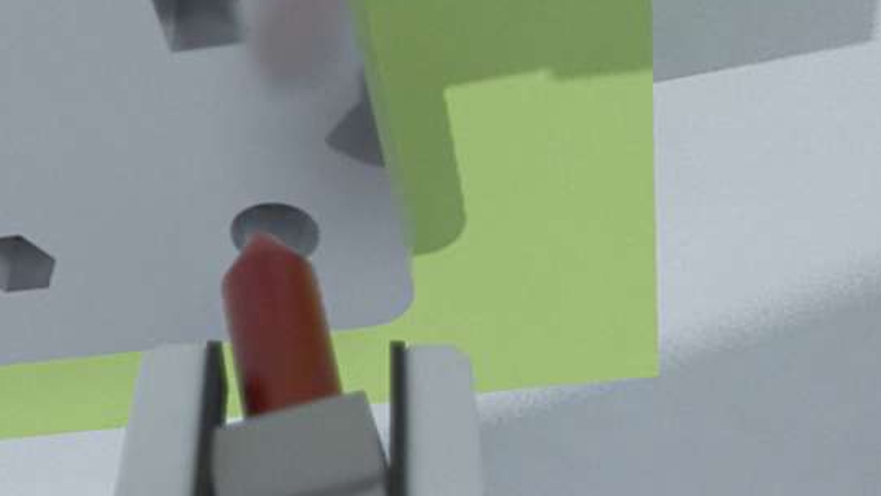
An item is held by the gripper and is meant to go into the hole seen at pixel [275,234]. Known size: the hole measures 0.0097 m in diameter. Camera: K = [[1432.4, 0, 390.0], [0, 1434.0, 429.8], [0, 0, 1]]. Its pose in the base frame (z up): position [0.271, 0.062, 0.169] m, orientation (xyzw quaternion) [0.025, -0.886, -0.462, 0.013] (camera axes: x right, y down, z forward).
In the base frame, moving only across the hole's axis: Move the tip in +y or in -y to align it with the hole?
+y
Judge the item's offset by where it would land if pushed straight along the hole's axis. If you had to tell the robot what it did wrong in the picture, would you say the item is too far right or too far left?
I'd say it's too far left.
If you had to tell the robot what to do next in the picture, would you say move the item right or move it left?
I'd say move it right.
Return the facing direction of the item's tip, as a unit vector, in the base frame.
[0.20, 0.00, -0.98]
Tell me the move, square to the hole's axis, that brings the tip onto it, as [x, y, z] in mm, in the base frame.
[-0.8, 11.1, 0.0]
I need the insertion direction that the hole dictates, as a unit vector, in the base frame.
[0.00, 0.00, -1.00]
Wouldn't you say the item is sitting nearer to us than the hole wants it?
Yes
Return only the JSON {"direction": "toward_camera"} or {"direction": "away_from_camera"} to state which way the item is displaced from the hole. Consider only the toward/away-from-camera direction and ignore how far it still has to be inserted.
{"direction": "toward_camera"}
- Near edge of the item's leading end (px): (261, 232)
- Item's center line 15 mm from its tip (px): (285, 364)
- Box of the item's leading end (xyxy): [248, 232, 272, 249]
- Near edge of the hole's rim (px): (277, 202)
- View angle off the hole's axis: 47°
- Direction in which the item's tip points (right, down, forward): [-0.20, -0.81, 0.55]
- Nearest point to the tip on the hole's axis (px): (270, 315)
